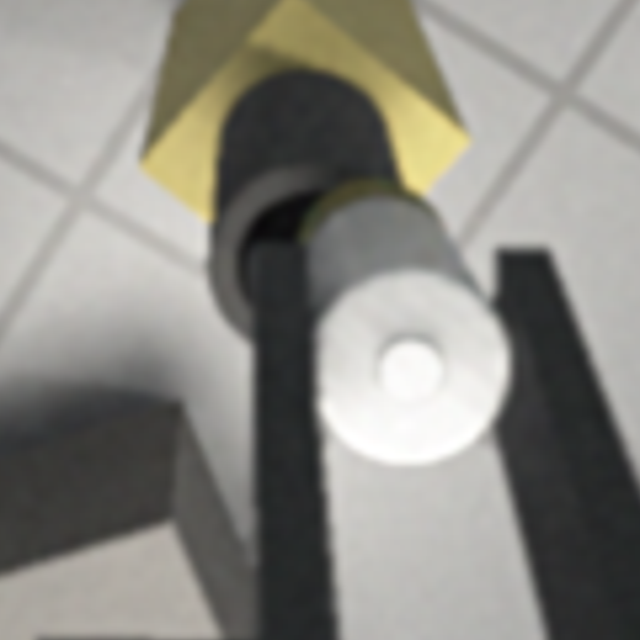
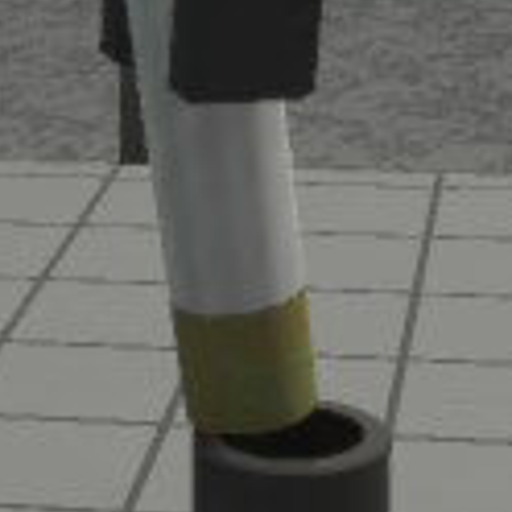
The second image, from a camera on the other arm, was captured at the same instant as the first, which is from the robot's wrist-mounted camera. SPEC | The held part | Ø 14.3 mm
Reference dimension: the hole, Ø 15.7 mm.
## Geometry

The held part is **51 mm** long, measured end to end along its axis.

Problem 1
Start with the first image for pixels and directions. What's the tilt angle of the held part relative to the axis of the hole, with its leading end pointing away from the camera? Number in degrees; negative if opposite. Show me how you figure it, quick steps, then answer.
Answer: If it were straight, the held part would be seen about 18° from end-on
It's seen about 10° from end-on
Its back end leans 18 - 10 = 8° towards the camera, so its leading end points away from the camera
Answer: 8
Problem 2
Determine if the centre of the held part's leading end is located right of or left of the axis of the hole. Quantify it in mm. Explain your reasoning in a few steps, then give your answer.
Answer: Leading end at [374, 250], hole at [315, 266]
Gap along the axis ≈ 1.0 mm
Pushed straight in, it lands at [374, 247]
Its miss has a component of 61.2 px right
Scale that way ≈ 10.33 px/mm
Offset = 61.2 / 10.33 = 5.9 mm
Answer: right, 5.9 mm
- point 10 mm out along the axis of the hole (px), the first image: [318, 299]
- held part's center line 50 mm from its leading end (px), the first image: [409, 368]
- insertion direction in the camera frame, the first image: [-0.07, -0.27, 0.96]
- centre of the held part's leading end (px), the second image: [251, 407]
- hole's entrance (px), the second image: [290, 432]
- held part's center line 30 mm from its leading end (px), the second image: [218, 144]
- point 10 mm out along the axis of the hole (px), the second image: [292, 343]
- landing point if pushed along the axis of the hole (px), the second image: [251, 416]
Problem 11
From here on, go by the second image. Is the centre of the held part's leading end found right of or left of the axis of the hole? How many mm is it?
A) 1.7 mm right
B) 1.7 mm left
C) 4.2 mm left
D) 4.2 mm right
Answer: C
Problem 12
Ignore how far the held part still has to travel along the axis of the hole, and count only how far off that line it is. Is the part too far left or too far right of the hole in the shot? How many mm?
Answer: Left, 4.2 mm
